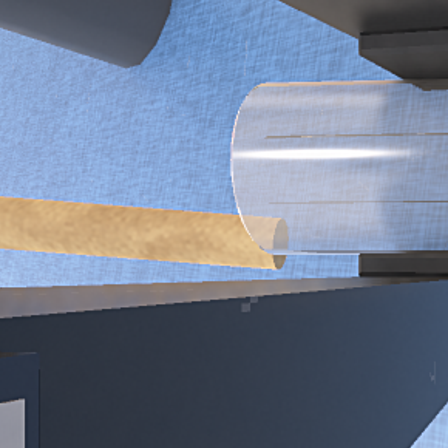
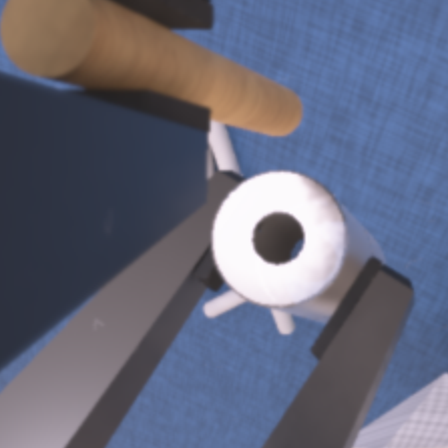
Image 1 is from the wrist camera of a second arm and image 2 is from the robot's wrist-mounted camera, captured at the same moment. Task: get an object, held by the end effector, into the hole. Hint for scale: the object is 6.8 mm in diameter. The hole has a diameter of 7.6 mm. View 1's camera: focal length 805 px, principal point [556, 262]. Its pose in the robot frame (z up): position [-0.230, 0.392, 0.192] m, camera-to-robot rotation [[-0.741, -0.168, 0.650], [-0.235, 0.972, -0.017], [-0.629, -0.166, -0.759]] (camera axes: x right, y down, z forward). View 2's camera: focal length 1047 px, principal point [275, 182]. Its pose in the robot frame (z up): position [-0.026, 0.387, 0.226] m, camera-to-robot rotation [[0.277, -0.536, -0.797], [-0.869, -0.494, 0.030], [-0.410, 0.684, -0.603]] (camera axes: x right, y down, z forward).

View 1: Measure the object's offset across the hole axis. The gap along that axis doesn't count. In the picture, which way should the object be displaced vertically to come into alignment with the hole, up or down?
Up
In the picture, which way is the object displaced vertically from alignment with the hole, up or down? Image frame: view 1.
Down
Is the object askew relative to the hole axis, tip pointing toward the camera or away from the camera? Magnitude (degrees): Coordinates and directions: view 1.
away, 7.9°
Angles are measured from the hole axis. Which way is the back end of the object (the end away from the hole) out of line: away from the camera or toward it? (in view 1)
Toward it
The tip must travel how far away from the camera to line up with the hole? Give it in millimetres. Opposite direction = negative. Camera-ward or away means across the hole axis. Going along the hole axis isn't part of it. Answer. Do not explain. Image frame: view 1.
-14
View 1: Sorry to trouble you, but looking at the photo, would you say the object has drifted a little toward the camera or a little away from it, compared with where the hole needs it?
away
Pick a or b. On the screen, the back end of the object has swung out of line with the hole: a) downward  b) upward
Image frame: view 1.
b
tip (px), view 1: [280, 243]
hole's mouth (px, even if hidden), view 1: [271, 169]
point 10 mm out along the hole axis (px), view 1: [188, 170]
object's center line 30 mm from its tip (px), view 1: [49, 226]
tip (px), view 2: [278, 111]
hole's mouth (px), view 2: [278, 238]
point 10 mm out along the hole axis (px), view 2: [262, 228]
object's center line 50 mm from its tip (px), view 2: [159, 67]
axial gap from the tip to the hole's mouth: 6 mm
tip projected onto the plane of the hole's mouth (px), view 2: [286, 120]
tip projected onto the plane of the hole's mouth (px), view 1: [322, 243]
